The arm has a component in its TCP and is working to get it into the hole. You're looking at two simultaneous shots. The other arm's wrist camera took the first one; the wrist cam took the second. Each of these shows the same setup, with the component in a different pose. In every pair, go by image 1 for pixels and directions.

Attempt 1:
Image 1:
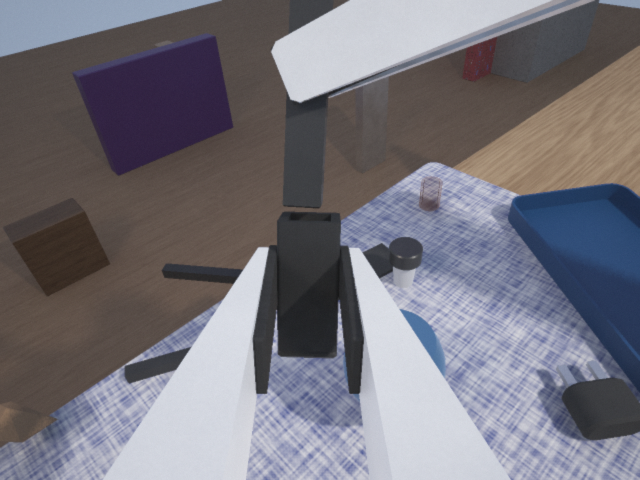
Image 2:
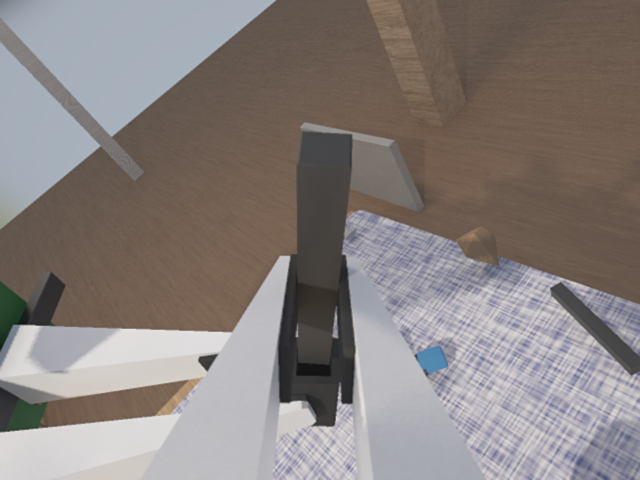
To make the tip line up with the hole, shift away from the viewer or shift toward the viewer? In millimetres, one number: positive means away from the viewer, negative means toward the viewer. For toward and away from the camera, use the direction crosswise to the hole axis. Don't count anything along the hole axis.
0

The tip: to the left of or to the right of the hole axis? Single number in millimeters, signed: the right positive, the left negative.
-2

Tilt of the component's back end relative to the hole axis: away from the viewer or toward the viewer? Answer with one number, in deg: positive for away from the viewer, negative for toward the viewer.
1
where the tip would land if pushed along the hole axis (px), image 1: [303, 216]

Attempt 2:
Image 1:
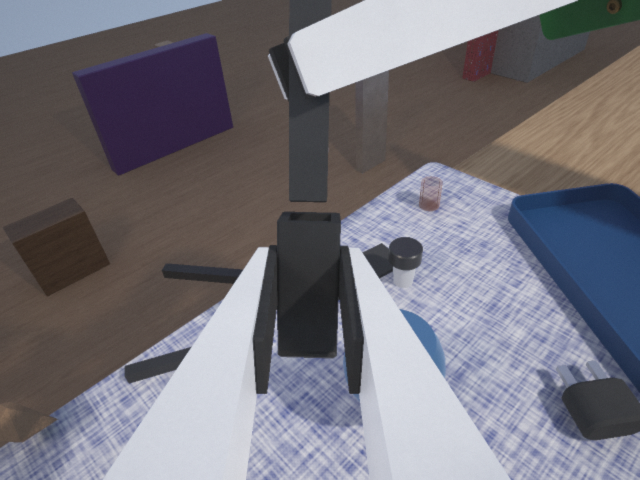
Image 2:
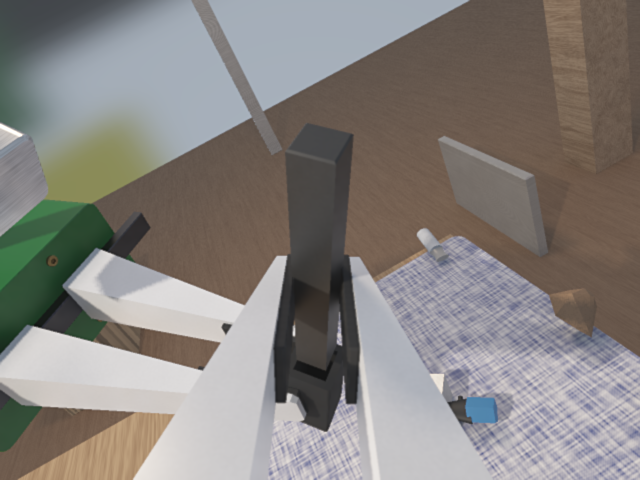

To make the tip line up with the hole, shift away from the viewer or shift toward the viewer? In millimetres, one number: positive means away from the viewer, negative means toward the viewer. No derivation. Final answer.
0

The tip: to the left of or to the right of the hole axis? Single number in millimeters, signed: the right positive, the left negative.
0

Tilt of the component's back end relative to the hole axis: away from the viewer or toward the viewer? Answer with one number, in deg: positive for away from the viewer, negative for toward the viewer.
0
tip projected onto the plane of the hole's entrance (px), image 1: [308, 216]
